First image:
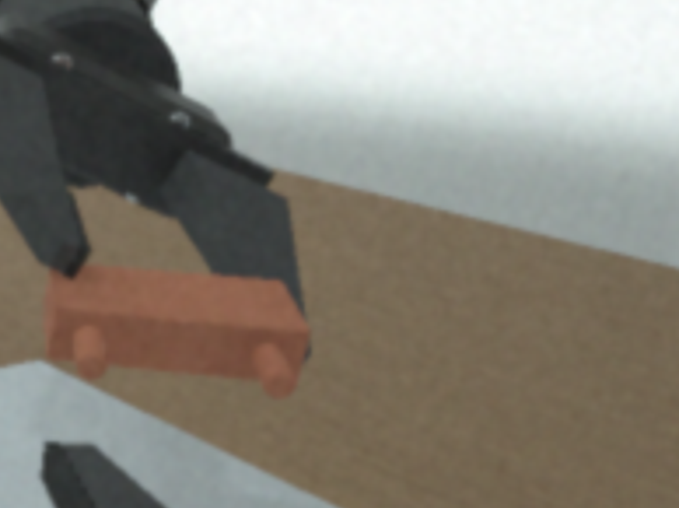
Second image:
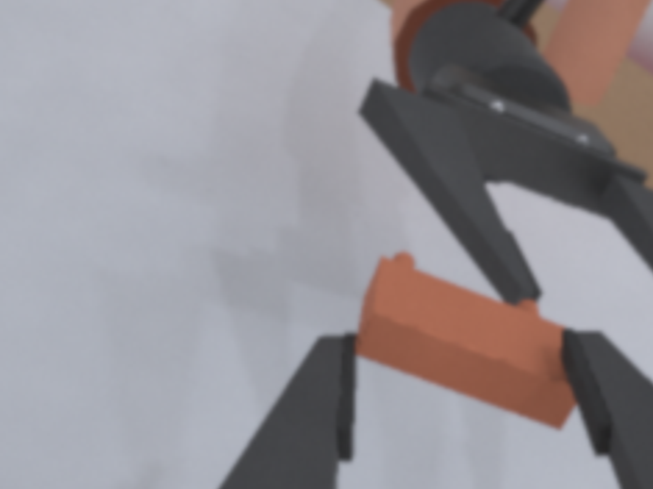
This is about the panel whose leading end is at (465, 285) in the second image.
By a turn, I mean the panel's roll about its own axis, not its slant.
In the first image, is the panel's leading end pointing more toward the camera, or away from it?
toward
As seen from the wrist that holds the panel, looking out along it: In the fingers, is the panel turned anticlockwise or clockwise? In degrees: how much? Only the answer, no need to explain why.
23 degrees clockwise
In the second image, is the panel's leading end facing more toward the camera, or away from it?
away
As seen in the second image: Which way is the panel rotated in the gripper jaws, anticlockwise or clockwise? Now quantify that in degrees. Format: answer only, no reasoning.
23 degrees clockwise
